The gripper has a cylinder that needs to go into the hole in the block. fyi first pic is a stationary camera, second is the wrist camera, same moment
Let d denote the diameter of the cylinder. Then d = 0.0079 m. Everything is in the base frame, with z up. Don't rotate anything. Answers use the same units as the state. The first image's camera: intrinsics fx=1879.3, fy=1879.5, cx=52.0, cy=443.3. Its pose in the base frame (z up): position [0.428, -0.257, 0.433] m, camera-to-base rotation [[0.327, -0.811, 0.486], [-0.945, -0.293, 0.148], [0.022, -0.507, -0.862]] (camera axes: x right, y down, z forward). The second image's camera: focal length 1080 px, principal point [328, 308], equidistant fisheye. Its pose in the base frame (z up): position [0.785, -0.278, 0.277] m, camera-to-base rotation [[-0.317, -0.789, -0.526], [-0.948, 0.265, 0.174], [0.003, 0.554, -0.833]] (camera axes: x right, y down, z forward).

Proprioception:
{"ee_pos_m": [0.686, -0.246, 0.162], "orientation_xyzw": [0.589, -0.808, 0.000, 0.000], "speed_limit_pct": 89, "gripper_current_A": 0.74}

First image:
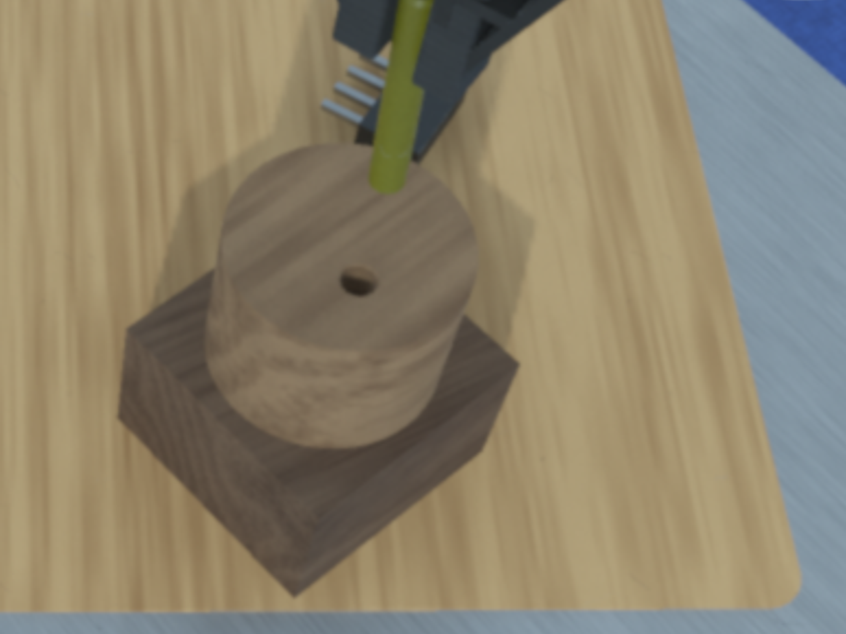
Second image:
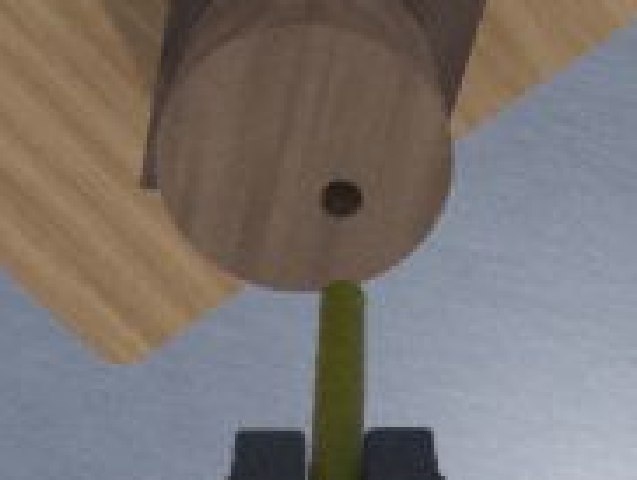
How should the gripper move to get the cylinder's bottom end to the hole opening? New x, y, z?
[0.686, -0.246, 0.127]
